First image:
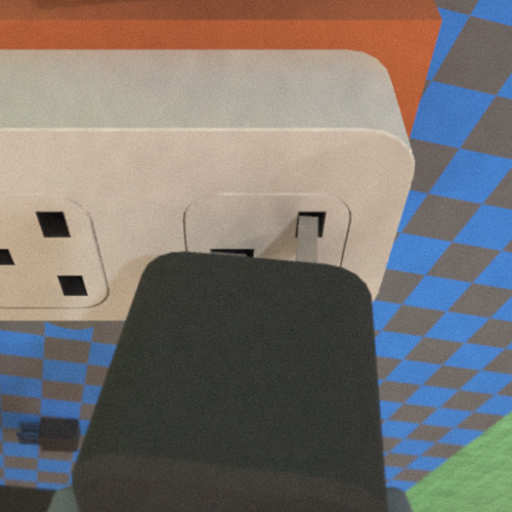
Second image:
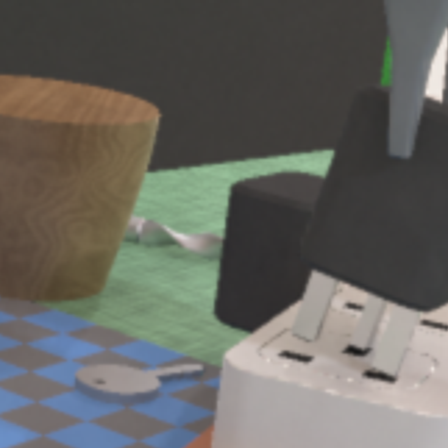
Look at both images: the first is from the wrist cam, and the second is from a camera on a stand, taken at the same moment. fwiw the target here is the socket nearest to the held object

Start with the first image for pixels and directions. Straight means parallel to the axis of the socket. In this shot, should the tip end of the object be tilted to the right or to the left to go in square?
It should be tilted to the left.
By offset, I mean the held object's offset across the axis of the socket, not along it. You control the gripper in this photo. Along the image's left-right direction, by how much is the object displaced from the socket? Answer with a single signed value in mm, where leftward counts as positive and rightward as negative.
+0.8 mm
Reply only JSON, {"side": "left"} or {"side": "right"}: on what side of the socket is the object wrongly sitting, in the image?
{"side": "left"}
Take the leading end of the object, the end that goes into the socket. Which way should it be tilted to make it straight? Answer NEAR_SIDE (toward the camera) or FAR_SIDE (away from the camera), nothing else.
NEAR_SIDE
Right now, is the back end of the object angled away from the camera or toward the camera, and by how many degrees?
Toward the camera, 10.4 degrees
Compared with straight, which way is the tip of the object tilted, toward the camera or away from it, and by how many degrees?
Away from the camera, 10.4°
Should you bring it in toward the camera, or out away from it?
Out away from it
